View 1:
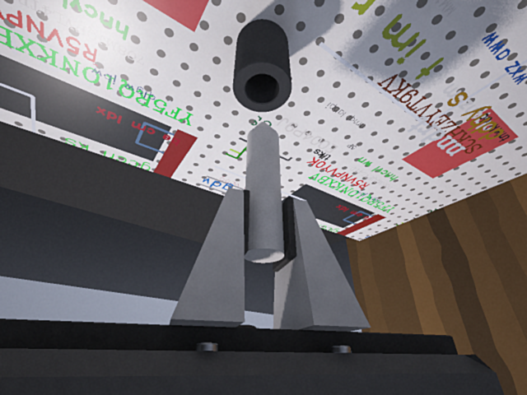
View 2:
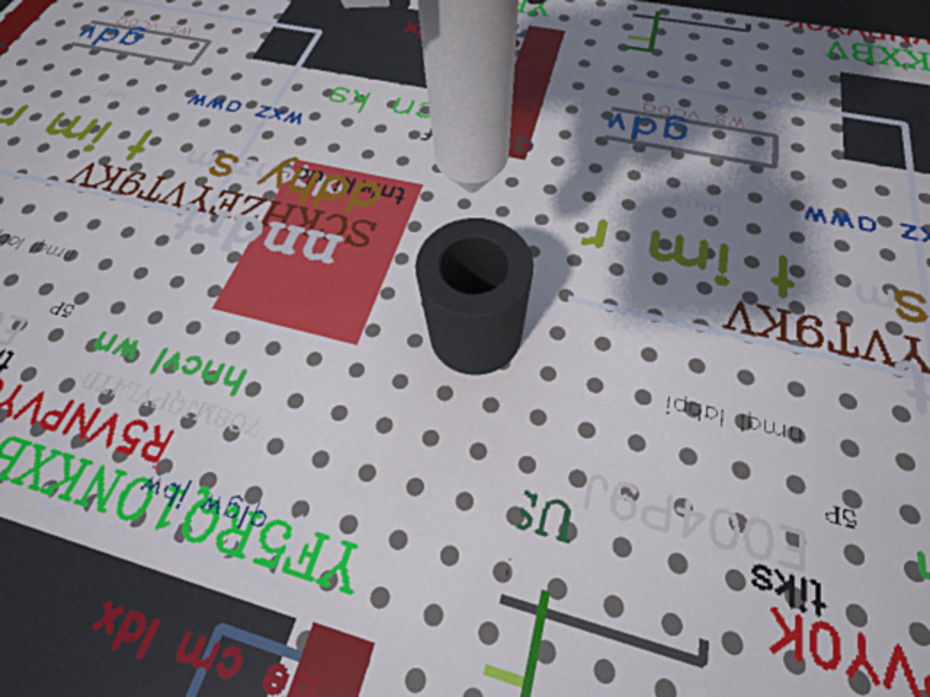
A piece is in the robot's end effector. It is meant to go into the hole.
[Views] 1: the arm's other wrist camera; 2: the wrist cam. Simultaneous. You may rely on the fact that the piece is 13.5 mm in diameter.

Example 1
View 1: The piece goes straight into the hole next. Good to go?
Yes. It's lined up and straight, so slide it straight in.
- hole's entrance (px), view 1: (262, 89)
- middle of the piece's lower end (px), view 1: (263, 124)
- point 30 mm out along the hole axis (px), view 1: (262, 134)
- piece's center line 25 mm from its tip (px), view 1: (263, 169)
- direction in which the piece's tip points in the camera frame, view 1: [0.00, -0.85, 0.53]
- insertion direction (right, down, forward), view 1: [0.00, -0.85, 0.53]
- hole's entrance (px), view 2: (474, 263)
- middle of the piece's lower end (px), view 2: (472, 186)
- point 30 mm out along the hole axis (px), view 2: (472, 171)
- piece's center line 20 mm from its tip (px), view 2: (470, 97)
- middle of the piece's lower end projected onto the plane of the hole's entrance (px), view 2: (473, 260)
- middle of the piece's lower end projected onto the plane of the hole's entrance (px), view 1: (262, 87)
